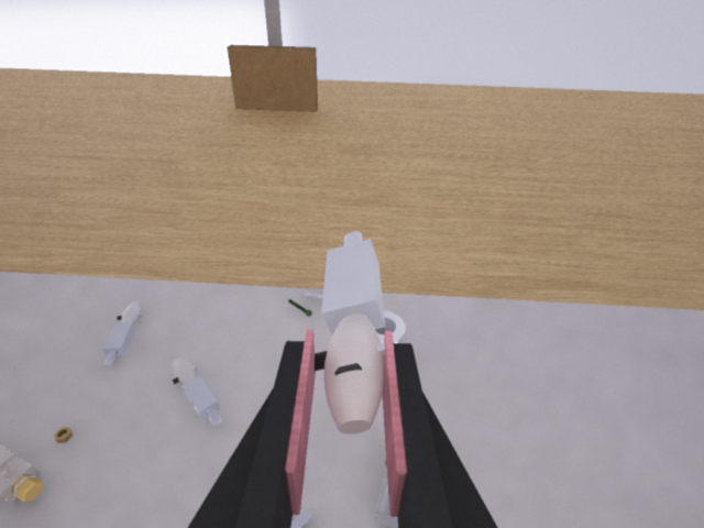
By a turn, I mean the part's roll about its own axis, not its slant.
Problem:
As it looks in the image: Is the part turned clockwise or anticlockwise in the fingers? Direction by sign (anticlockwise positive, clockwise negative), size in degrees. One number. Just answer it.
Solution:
19
